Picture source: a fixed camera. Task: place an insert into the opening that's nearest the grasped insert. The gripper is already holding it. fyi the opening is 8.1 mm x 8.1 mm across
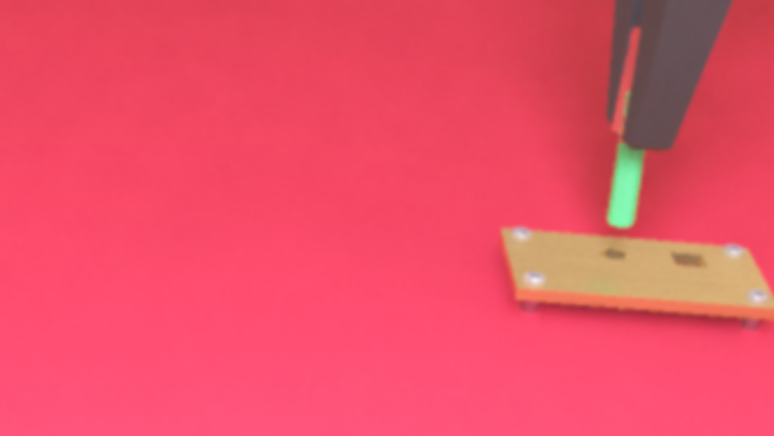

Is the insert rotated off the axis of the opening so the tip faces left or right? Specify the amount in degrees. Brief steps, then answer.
Tip at [620, 223]
20 mm back along its center line: [630, 156]
If it were straight, that would be at [632, 157]
The difference has a component of 2.7 px left
At about 3.5 px/mm, that's 2.7 / 3.5 = 0.8 mm
Its top leans asin(0.8 / 20) = 2° that way, so its tip points right
Answer: Right, 2°
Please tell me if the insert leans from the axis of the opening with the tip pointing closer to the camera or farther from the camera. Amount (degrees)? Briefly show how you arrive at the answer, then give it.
If it were straight, the insert would be seen about 70° from end-on
It's seen about 71° from end-on
Its top leans 71 - 70 = 1° farther from the camera, so its tip points closer to the camera
Answer: Closer, 1°
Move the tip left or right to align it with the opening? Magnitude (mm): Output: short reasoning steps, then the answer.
Tip at [620, 223], opening at [613, 253]
Gap along the axis ≈ 9.9 mm
Pushed straight in, it lands at [614, 254]
Its miss has a component of 0.6 px right
Scale that way ≈ 3.4 px/mm
Offset = 0.6 / 3.4 = 0.2 mm
Answer: Left, 0.2 mm
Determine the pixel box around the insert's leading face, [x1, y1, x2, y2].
[607, 218, 632, 227]
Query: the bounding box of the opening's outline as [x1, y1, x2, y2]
[599, 248, 627, 259]
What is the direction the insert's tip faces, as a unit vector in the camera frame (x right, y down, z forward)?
[-0.06, 0.84, 0.53]
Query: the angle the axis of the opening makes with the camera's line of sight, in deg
69°
